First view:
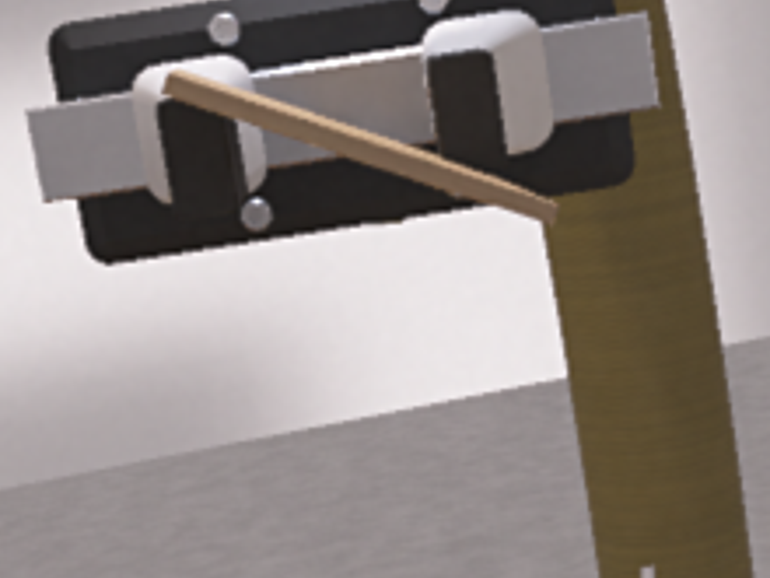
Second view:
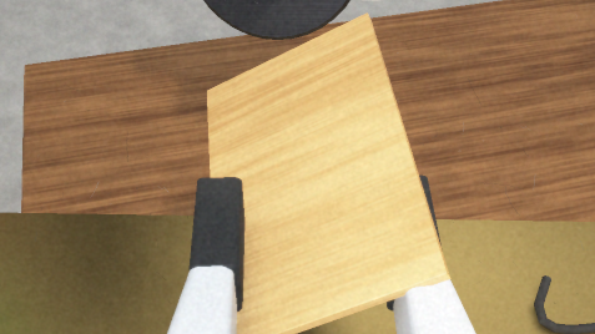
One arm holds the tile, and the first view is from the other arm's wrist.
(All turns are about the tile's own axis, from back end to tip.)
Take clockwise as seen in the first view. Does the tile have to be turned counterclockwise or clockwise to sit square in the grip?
counterclockwise

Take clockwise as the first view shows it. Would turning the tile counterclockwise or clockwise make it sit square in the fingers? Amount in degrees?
counterclockwise, 28°

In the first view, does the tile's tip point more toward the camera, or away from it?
toward

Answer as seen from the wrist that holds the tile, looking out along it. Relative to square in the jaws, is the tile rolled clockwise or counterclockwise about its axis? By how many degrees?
counterclockwise, 28°
